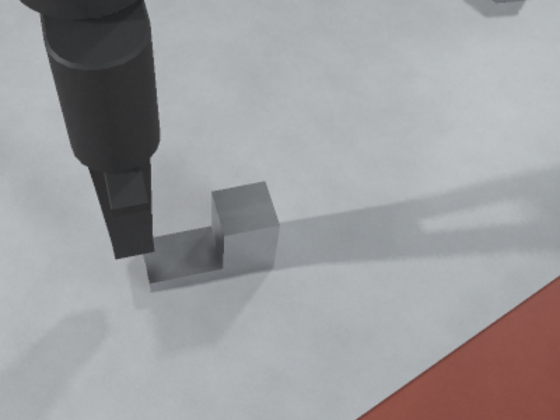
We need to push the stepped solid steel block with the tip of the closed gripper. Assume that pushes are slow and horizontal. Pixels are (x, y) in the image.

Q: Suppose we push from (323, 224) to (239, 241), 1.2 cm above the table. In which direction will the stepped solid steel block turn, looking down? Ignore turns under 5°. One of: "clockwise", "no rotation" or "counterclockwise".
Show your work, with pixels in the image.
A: In the image, it goes mostly left.
The center of mass is at (227, 237). Projected to the push's height, it's at (227, 244).
The push's line passes through the center of mass.
Pushing left, through the center of mass, slides it with almost no turn.
Answer: no rotation
